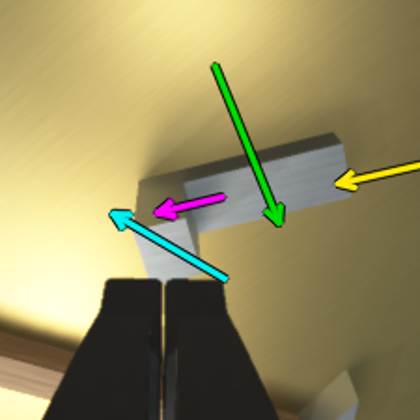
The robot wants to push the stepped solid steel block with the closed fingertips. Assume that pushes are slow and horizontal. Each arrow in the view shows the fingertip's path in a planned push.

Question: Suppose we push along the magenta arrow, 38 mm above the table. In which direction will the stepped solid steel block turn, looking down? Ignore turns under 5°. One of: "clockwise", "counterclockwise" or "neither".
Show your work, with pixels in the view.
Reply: The push goes from (222, 197) to (157, 212).
In the view, it goes mostly left.
The center of mass is at (218, 202). Projected to the push's height, it's at (222, 224).
The push's line passes above the center of mass.
Pushing left, above the center of mass, turns it counterclockwise.
Answer: counterclockwise
